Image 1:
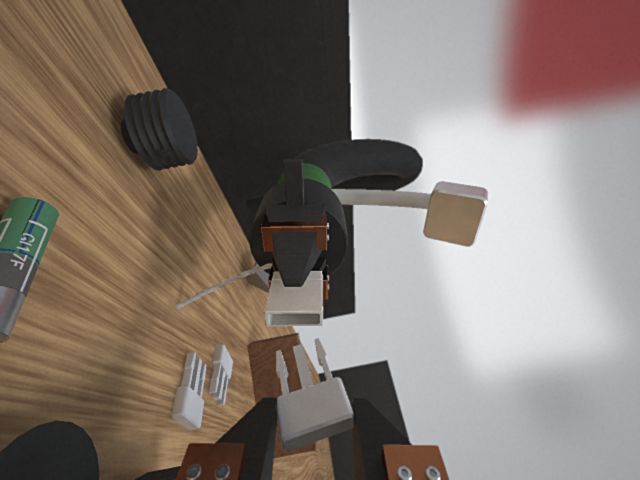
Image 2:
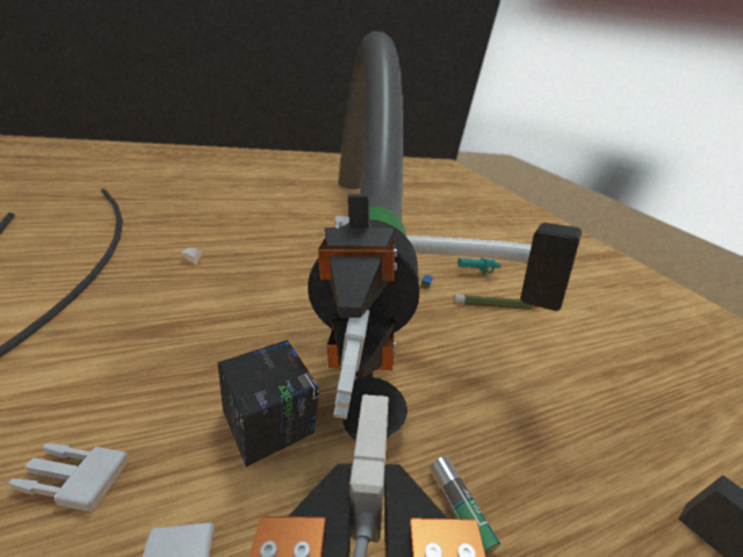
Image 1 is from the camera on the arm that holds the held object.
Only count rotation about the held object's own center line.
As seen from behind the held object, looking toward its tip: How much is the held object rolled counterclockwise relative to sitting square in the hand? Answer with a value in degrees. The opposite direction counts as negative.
+11

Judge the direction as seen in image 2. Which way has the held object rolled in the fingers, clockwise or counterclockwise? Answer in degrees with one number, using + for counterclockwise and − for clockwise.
-11

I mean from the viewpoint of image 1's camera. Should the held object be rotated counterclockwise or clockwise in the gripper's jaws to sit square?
clockwise

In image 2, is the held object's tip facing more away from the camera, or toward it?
toward
